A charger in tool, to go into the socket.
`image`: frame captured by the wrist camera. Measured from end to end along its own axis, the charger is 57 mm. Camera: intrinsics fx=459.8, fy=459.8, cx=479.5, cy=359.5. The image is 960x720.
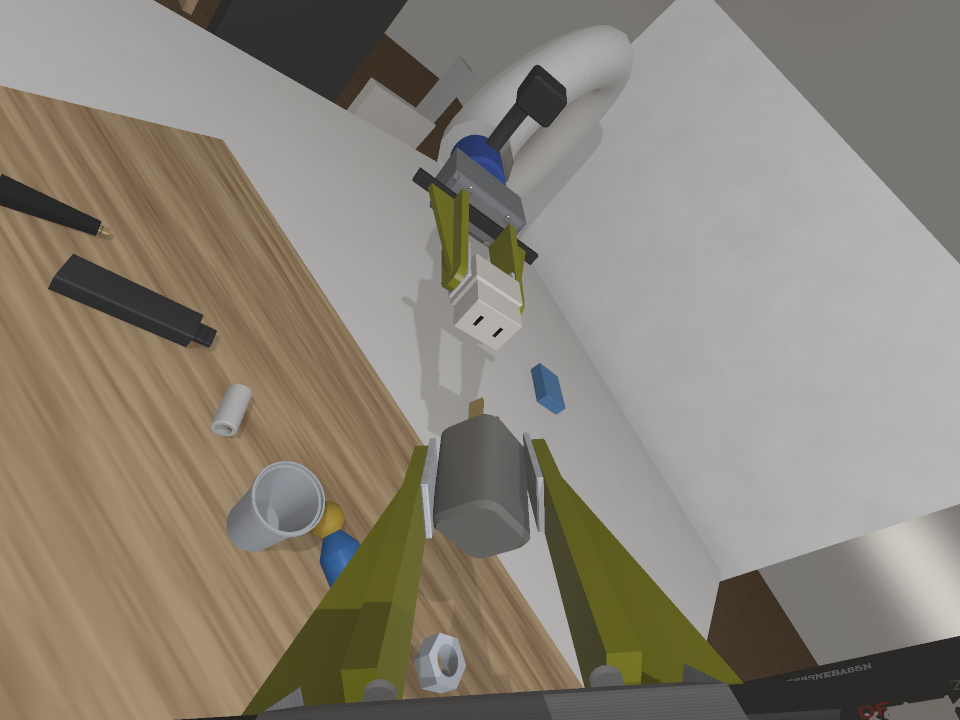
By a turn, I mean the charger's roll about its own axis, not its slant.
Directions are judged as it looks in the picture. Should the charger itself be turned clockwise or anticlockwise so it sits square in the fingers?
clockwise
